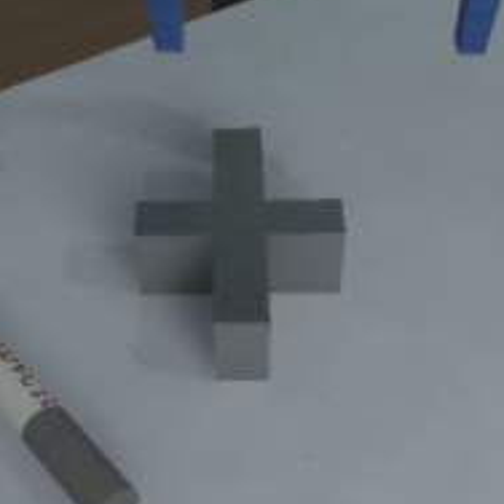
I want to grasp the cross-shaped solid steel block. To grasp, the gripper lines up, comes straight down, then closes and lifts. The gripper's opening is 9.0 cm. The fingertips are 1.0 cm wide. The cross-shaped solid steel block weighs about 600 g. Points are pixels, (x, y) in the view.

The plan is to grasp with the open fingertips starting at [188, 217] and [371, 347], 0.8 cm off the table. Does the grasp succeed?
Yes.
